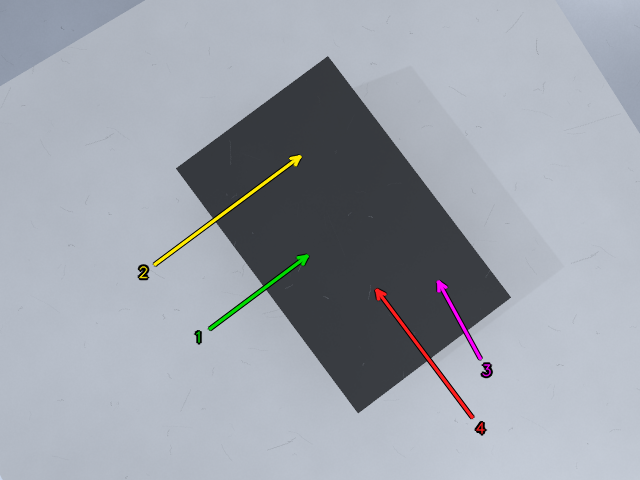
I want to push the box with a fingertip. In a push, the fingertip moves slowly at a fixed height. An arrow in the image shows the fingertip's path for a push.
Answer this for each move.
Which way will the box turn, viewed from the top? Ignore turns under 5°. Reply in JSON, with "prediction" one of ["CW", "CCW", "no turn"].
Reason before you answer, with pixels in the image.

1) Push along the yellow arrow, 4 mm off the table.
Center of mass: (340, 236)
Path: (155, 264) to (299, 156)
Looking along the push, its line passes 42 mm left of the center of mass.
Pushing on the left turns it clockwise.
Answer: {"prediction": "CW"}
